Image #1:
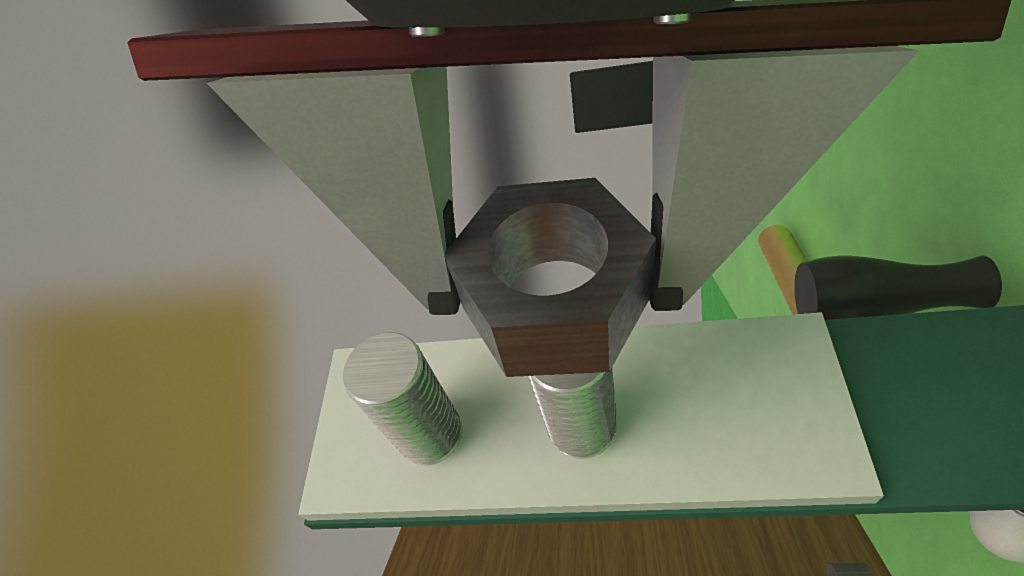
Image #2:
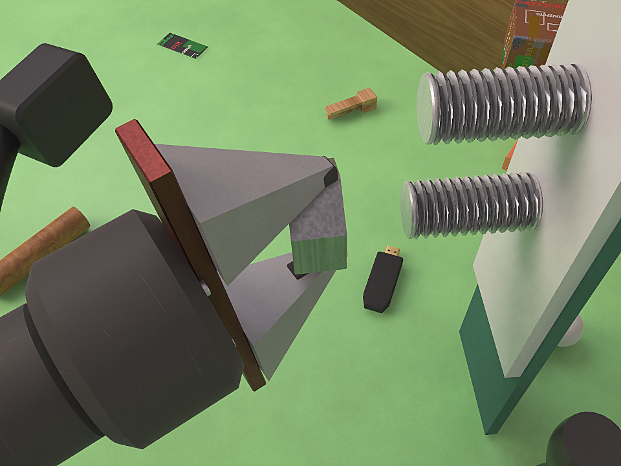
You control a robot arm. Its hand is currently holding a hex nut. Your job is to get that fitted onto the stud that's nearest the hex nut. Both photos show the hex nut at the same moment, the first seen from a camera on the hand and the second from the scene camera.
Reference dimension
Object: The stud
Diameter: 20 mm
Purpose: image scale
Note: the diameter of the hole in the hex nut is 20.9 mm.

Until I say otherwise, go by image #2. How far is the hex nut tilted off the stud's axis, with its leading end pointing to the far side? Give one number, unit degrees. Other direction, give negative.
-1

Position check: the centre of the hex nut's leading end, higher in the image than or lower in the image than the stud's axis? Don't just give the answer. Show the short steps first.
Leading end at [340, 212], stud at [405, 210]
Gap along the axis ≈ 21.5 mm
Pushed straight on, it lands at [405, 208]
Its miss has a component of 2.1 px toward the top of the picture
Scale that way ≈ 3.05 px/mm
Offset = 2.1 / 3.05 = 0.7 mm
Final answer: Higher
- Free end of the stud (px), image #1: [566, 352]
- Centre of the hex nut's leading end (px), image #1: [555, 302]
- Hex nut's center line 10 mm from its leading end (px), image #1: [550, 271]
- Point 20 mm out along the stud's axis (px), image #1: [556, 303]
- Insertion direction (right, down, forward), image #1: [0.17, 0.58, 0.80]
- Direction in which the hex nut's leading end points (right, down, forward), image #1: [0.14, 0.59, 0.79]
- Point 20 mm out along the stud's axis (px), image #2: [345, 214]
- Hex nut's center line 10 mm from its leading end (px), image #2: [310, 215]
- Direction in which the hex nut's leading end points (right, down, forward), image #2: [0.99, -0.11, 0.03]
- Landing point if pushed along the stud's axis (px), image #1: [566, 355]

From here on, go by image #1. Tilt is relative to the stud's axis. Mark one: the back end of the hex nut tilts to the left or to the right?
right
